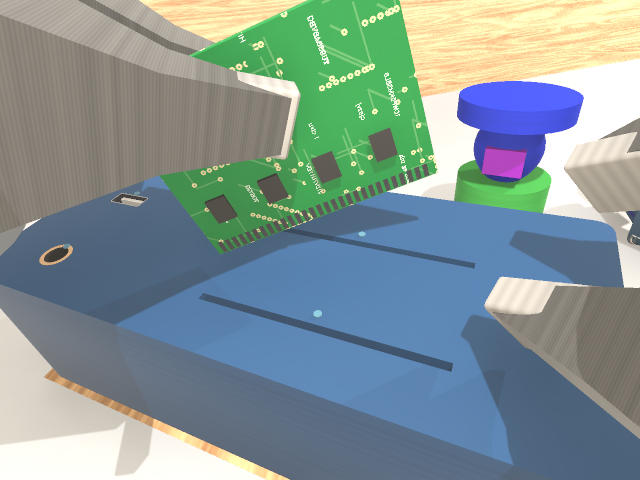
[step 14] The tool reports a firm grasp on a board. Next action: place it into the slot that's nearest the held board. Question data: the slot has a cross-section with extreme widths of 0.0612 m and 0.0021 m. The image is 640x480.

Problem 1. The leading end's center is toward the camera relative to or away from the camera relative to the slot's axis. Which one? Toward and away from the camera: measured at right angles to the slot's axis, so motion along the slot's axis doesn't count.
away
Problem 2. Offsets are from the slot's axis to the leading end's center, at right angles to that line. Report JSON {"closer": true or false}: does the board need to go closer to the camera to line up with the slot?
{"closer": true}
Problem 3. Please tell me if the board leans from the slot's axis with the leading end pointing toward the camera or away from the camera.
away
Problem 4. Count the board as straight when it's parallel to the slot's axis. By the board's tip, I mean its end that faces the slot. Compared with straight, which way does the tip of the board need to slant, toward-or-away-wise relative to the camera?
Toward the camera
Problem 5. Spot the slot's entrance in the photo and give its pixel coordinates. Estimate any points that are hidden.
[357, 243]
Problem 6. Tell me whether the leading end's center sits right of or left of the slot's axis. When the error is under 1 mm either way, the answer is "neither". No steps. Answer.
left
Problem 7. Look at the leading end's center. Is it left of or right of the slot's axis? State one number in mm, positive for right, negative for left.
-8.1
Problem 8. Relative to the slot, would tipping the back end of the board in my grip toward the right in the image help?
Yes
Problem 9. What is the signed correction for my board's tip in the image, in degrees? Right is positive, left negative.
-15°
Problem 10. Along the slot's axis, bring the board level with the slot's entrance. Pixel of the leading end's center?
[327, 243]
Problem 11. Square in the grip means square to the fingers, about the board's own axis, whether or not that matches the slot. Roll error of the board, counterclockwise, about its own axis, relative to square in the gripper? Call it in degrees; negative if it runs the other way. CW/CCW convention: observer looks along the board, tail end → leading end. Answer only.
-6
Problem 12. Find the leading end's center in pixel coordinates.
[324, 213]
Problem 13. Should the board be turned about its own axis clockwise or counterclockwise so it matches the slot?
clockwise
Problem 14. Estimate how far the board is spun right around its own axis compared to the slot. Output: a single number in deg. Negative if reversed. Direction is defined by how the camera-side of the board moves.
30
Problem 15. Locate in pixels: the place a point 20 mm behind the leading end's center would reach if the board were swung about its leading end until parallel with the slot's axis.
[315, 143]
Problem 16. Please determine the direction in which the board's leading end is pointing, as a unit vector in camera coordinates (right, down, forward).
[0.36, 0.68, 0.64]
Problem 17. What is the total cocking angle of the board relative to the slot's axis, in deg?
15°
